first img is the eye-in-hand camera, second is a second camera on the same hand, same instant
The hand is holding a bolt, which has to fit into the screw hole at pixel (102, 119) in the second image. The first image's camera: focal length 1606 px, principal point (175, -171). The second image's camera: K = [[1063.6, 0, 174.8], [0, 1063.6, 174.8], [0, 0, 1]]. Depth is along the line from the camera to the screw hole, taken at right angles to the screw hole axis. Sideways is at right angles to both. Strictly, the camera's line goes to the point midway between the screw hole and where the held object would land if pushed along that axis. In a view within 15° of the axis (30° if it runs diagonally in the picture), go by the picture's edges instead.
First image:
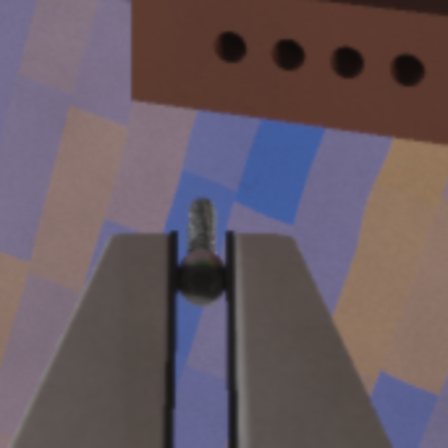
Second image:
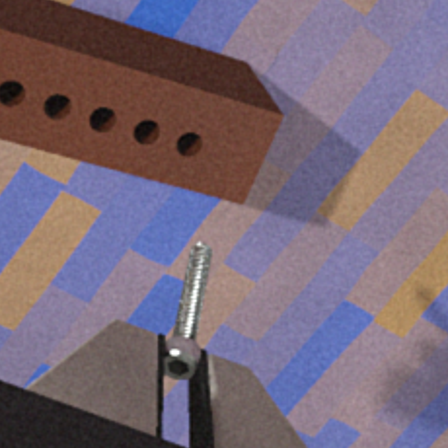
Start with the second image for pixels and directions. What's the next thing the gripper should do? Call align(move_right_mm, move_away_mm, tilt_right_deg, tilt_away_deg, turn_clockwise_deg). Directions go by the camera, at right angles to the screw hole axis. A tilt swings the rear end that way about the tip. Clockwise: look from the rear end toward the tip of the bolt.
align(-7.0, -4.5, 20, 0, 0)
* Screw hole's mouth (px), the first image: (347, 62)
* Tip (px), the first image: (202, 210)
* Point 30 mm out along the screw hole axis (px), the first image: (296, 171)
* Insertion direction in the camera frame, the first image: [0.29, -0.27, 0.92]
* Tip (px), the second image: (201, 250)
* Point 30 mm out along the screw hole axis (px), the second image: (130, 206)
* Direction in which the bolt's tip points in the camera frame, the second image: [0.14, -0.54, 0.83]
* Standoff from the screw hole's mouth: 0.040 m
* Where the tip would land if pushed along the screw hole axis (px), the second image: (150, 128)
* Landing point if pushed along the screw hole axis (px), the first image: (285, 60)
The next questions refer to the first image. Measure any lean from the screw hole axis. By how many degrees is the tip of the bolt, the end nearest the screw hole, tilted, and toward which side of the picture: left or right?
9° to the left
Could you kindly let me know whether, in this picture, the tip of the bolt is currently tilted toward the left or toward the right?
The tip is tilted toward the left.
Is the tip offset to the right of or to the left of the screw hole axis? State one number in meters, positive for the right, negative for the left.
-0.007
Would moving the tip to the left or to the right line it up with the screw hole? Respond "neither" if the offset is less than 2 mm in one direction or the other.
Right
